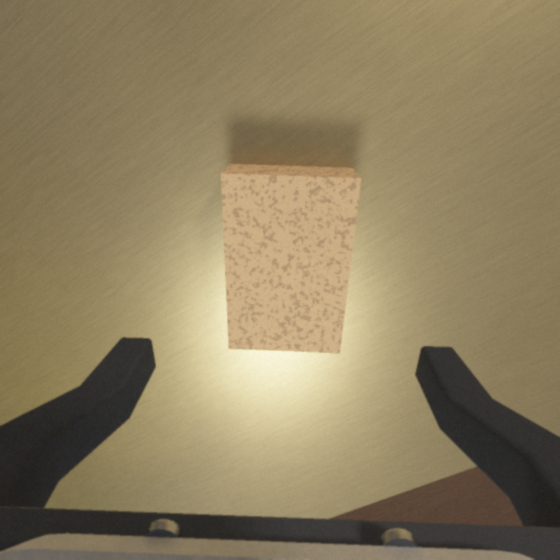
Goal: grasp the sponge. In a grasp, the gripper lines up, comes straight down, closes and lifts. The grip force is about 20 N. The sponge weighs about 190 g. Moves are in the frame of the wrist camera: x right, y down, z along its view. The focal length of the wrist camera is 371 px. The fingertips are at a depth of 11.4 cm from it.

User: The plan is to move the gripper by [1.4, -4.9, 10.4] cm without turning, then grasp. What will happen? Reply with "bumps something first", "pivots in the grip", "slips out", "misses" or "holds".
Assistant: bumps something first

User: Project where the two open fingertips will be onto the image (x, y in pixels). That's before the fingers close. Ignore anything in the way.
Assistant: [237, 235] and [374, 239]

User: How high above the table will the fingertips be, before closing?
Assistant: 1.3 cm

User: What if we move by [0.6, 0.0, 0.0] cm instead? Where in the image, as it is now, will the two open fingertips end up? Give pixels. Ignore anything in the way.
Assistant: [172, 353] and [436, 361]

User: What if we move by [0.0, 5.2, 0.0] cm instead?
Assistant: [154, 521] and [417, 532]
